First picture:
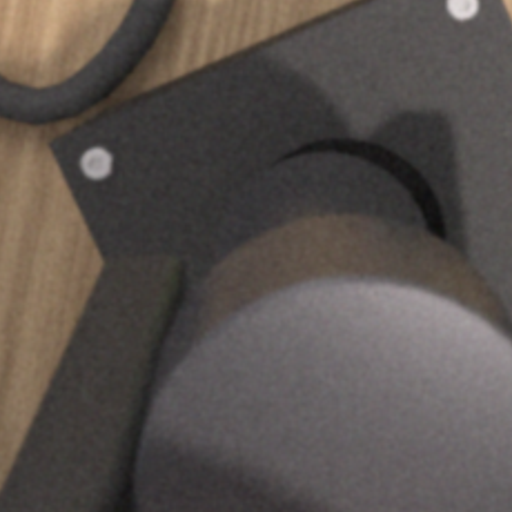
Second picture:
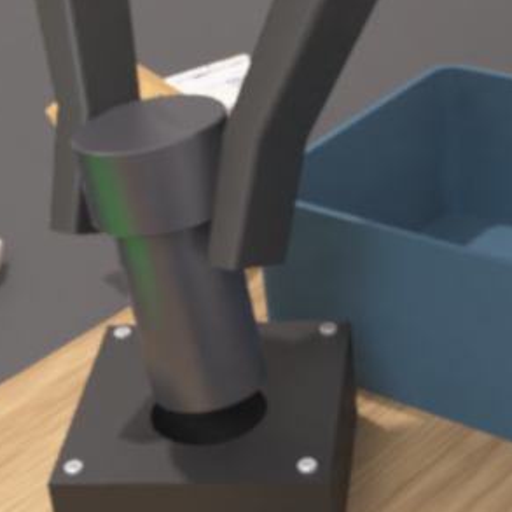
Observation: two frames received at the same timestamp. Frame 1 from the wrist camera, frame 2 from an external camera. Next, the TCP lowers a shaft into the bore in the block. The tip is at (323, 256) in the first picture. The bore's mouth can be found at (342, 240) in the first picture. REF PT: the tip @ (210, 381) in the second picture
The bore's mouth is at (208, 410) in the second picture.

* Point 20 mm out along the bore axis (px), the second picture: (199, 343)
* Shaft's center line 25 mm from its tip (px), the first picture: (332, 316)
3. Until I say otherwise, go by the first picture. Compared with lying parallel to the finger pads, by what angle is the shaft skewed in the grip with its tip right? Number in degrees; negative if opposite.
-7
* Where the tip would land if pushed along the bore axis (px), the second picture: (214, 412)
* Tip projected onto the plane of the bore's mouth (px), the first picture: (329, 239)
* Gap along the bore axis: 9.2 mm
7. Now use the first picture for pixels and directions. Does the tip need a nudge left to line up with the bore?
No
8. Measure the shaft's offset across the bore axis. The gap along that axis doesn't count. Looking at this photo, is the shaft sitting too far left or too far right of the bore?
It's sitting too far left.
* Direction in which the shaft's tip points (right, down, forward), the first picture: [-0.12, -0.11, 0.99]
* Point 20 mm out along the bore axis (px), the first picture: (331, 280)
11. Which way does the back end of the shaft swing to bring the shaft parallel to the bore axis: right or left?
Left
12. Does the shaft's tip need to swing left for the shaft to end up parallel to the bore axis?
No
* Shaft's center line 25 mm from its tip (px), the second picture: (188, 292)
